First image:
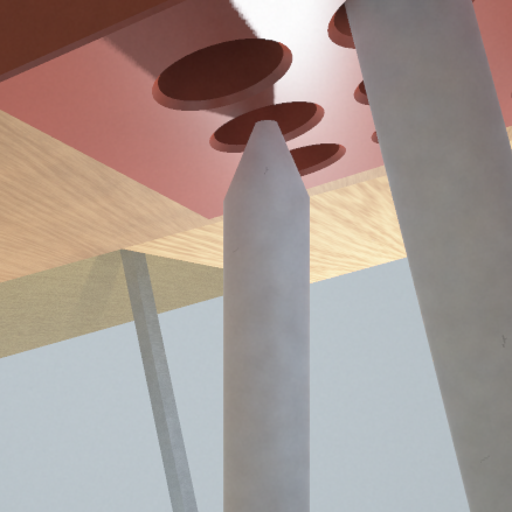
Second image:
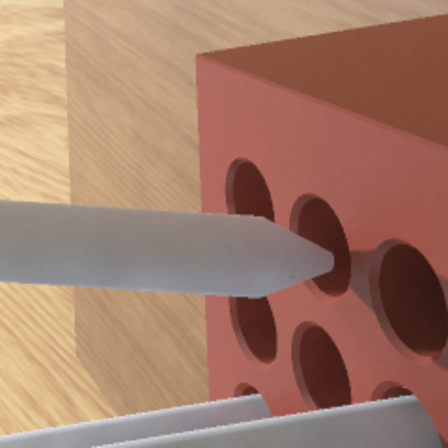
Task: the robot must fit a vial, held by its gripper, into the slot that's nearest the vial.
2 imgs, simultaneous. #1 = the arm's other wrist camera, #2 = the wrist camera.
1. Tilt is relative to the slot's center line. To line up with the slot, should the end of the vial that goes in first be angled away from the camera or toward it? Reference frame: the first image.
away

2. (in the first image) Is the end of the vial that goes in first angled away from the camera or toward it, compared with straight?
toward

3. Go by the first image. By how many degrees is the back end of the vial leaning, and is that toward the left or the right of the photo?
13°, toward the left.

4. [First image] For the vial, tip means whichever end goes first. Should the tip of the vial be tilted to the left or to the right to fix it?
The tip should be tilted to the left.

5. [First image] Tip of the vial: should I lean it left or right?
Left.

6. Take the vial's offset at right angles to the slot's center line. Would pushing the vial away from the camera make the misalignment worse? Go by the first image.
No
